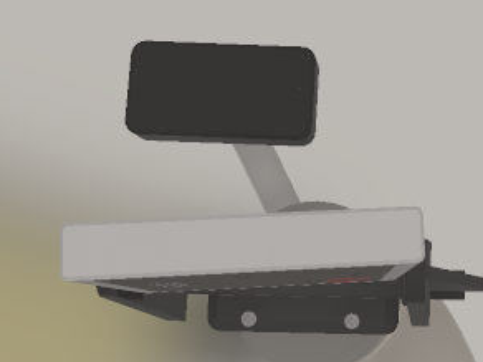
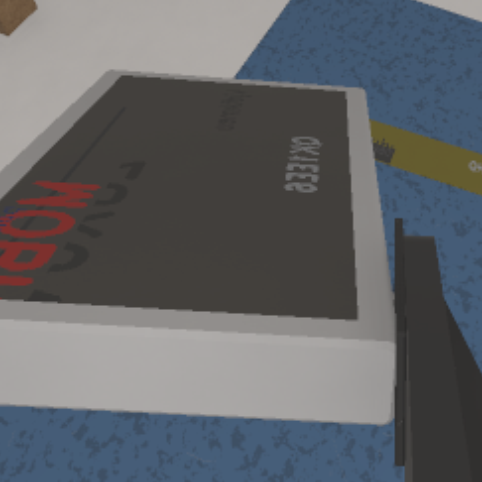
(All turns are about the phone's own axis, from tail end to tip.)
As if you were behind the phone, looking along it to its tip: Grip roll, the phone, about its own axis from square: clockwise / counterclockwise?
Clockwise
